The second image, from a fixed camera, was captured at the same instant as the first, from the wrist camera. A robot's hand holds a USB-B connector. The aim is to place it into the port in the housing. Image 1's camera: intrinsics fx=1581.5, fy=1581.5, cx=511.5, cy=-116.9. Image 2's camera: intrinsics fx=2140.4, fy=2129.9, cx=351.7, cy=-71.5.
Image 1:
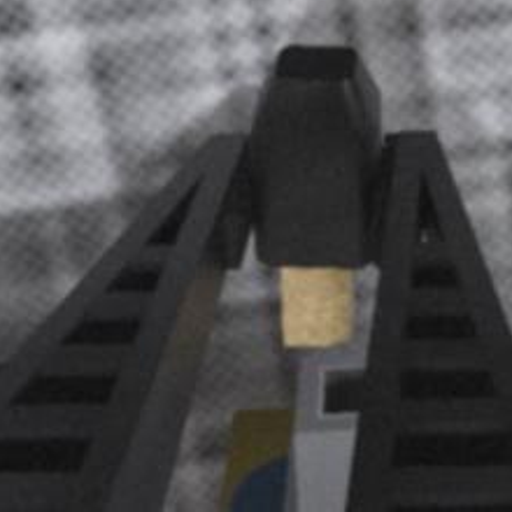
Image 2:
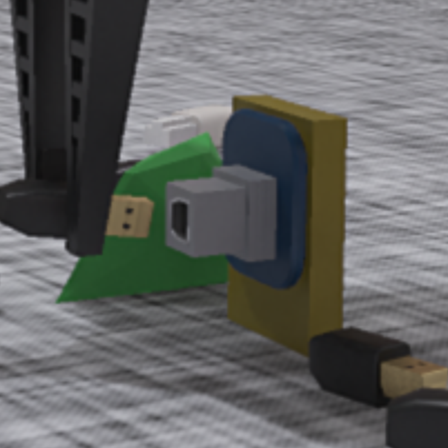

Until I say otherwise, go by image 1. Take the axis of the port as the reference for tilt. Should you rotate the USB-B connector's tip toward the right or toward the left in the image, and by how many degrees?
Toward the right, 2°
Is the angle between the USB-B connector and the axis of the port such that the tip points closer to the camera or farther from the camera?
farther
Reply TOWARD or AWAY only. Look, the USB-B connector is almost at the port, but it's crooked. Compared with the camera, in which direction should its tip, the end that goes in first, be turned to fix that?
TOWARD
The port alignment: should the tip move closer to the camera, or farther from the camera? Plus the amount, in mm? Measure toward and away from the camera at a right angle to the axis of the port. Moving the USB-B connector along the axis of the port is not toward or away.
farther, 2 mm
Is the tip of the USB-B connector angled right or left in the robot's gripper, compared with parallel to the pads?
left
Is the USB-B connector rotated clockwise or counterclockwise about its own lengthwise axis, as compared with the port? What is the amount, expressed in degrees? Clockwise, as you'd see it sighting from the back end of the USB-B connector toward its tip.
clockwise, 4 degrees
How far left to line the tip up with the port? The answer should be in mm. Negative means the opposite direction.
-4
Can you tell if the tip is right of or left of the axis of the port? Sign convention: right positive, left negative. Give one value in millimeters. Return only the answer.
-4
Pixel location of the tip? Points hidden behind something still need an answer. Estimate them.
[320, 323]
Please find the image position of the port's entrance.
[357, 390]
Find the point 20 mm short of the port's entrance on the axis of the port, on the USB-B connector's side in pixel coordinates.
[351, 239]
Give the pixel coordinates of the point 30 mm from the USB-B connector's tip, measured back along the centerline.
[317, 101]
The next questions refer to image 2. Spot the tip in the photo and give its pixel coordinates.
[144, 216]
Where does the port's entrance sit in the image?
[179, 219]
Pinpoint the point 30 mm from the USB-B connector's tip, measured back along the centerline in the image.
[19, 207]
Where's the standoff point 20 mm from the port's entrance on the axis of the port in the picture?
[100, 227]
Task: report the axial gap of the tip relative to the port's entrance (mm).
11 mm
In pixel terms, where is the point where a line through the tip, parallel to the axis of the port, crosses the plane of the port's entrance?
[187, 211]
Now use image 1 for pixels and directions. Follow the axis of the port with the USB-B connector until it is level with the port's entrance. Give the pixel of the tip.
[324, 404]
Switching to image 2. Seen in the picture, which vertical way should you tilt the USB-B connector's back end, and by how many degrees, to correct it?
Down, 9°
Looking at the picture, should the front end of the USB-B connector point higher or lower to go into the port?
higher
